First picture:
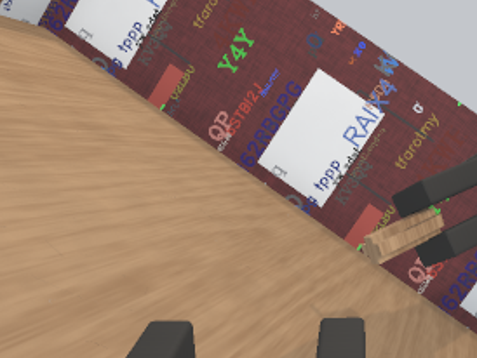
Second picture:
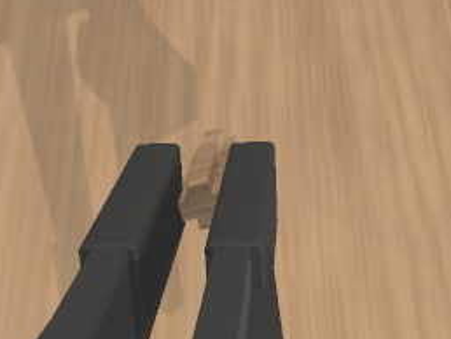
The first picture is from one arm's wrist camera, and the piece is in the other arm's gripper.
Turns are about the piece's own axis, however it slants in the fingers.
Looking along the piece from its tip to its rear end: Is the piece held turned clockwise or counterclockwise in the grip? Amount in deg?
Clockwise, 14 degrees
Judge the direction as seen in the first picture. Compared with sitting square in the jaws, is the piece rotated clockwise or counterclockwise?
Clockwise
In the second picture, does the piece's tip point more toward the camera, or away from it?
Away
